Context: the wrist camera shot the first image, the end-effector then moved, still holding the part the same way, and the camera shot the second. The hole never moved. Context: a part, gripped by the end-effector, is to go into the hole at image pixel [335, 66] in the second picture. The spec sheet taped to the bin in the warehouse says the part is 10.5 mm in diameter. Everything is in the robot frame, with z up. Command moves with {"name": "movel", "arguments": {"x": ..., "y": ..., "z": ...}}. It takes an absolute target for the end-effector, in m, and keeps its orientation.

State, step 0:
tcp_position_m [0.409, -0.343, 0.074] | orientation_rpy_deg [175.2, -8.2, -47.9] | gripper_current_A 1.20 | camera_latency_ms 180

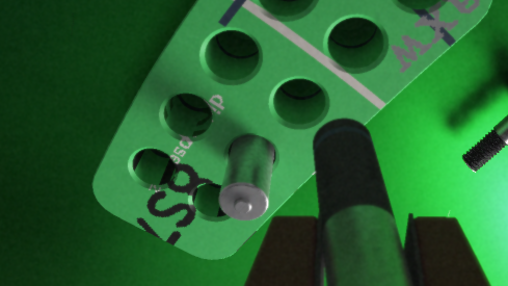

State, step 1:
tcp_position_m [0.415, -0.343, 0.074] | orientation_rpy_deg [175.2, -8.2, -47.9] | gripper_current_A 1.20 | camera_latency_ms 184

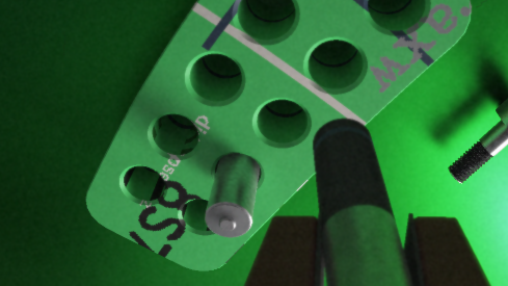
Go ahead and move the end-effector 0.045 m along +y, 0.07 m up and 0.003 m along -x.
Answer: {"name": "movel", "arguments": {"x": 0.412, "y": -0.298, "z": 0.144}}
